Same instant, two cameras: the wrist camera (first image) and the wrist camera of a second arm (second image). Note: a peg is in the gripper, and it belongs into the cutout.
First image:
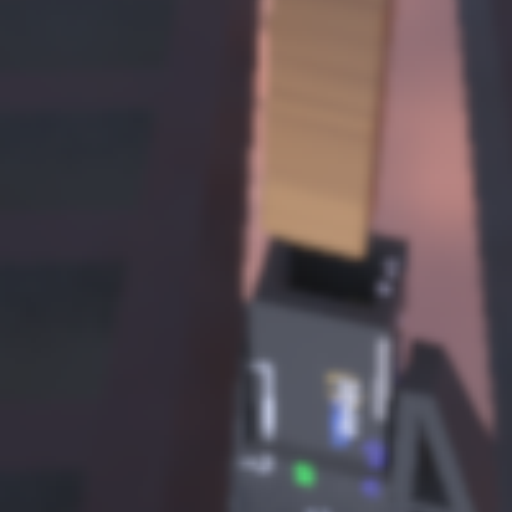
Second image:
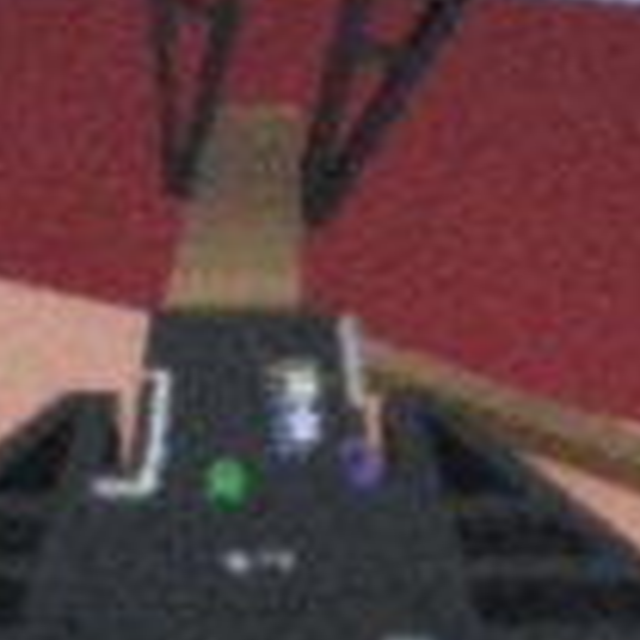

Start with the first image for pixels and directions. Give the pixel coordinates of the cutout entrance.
[331, 269]
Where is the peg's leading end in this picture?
[319, 216]
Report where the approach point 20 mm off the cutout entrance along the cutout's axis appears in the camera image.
[331, 165]
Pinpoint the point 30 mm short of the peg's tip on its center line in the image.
[331, 33]
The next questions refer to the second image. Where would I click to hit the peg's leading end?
[232, 342]
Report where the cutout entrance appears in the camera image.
[250, 374]
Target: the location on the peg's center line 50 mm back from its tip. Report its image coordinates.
[249, 206]
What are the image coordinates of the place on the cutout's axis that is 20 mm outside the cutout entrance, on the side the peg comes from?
[250, 292]
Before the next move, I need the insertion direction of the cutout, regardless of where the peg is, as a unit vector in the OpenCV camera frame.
[0.00, 0.43, -0.90]
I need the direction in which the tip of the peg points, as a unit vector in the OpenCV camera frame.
[-0.03, 0.38, -0.93]
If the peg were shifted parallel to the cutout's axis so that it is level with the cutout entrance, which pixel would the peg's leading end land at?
[231, 382]
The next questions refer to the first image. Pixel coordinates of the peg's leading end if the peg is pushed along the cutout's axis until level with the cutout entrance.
[319, 261]
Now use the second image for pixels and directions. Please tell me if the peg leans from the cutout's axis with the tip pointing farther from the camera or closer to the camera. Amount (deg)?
Closer, 3.5°
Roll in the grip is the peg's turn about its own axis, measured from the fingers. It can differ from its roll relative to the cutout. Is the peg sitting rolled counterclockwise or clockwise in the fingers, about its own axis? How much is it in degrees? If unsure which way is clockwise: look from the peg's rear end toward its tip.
Clockwise, 14.9°
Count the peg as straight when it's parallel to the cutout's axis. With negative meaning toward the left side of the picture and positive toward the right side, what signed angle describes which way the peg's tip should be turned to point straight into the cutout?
+1.7°
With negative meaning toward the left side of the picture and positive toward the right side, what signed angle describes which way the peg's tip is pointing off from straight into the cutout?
-1.7°
